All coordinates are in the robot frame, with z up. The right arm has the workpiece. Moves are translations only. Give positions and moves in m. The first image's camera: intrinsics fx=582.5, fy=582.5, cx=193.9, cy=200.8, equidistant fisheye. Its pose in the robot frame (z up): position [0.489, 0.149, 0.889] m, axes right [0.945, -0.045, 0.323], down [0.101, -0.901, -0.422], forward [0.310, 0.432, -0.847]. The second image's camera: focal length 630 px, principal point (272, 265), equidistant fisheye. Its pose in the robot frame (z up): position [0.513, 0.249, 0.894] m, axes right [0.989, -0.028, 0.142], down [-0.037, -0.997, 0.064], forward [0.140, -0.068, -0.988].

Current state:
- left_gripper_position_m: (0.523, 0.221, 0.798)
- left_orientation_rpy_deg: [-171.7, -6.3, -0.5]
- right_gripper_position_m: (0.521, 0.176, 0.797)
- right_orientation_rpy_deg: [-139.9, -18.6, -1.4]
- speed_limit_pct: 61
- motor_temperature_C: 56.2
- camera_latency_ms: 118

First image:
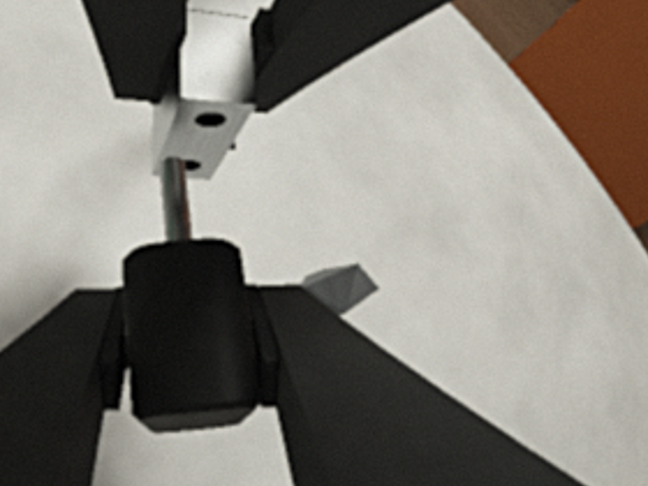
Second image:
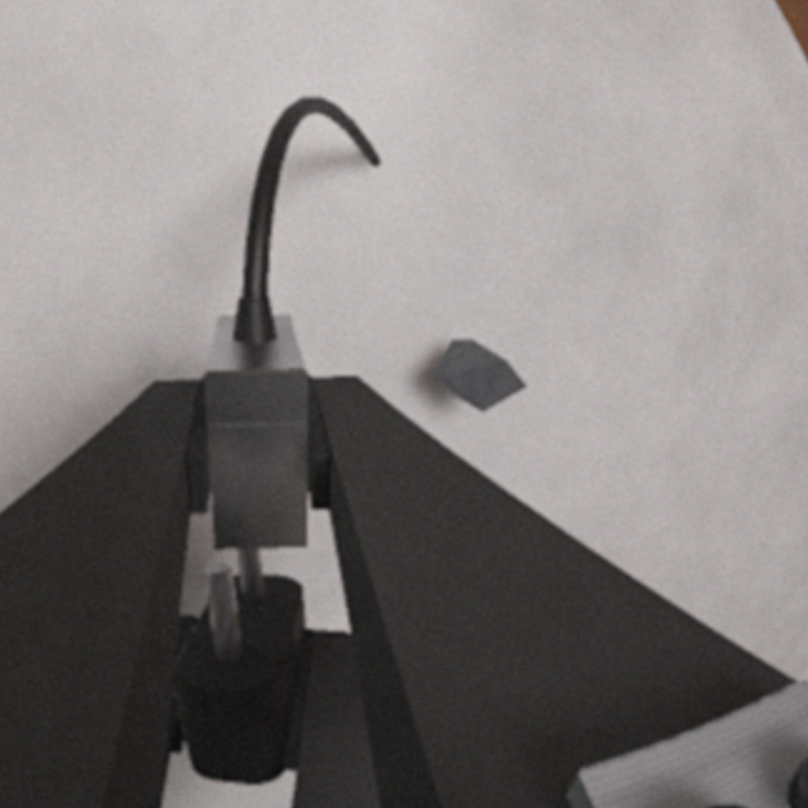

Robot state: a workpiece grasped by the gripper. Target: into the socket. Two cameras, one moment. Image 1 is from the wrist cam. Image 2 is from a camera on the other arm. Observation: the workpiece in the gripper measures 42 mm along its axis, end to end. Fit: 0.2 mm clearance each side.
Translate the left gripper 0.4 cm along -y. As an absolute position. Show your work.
Now at (0.523, 0.221, 0.798)
Move by (0.000, -0.004, 0.000)
x: 0.523 + 0.000 = 0.523
y: 0.221 - 0.004 = 0.217
z: 0.798 + 0.000 = 0.798
Final answer: (0.523, 0.217, 0.798)

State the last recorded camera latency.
118 ms
